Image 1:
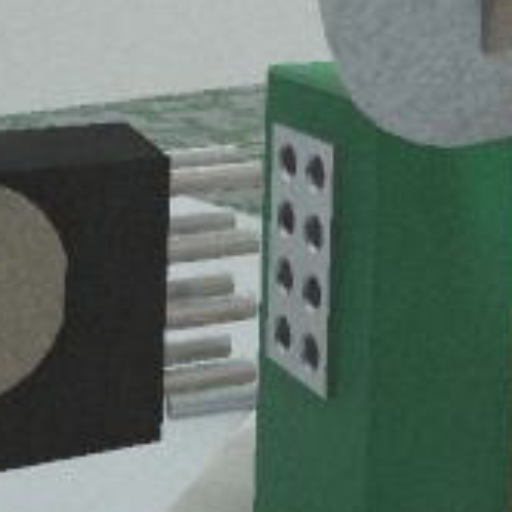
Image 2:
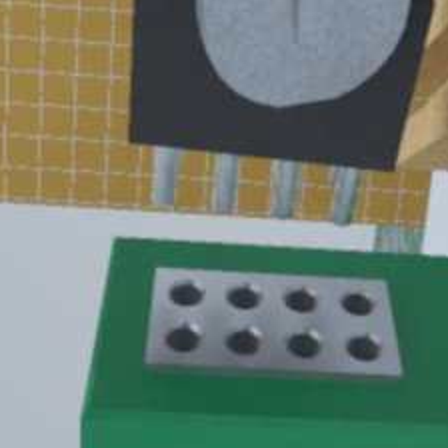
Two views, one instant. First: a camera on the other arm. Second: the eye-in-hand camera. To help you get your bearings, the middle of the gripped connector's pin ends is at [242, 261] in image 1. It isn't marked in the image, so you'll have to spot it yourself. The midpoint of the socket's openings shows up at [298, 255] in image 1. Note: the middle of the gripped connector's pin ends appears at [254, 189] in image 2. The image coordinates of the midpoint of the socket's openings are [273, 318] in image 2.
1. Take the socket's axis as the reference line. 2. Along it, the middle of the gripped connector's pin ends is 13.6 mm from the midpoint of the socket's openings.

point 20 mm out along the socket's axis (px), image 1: [160, 273]
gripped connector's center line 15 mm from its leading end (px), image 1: [124, 276]
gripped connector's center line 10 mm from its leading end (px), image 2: [262, 132]
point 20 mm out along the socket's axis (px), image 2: [288, 204]
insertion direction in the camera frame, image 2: [-0.10, 0.86, 0.50]
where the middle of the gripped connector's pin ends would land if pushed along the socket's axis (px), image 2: [246, 262]
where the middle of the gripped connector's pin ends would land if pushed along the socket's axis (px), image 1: [338, 248]
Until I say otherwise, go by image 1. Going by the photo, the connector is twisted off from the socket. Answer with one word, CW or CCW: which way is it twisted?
CW
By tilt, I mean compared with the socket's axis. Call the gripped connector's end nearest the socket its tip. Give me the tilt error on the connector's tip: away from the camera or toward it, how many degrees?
Toward the camera, 4°
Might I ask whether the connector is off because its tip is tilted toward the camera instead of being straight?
Yes
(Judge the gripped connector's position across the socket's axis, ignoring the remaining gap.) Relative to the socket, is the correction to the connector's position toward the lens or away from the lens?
Away from the lens
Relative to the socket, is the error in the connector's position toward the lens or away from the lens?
Toward the lens
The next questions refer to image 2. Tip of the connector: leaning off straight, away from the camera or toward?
Away
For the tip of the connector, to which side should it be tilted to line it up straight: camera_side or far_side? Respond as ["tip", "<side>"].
["tip", "camera_side"]
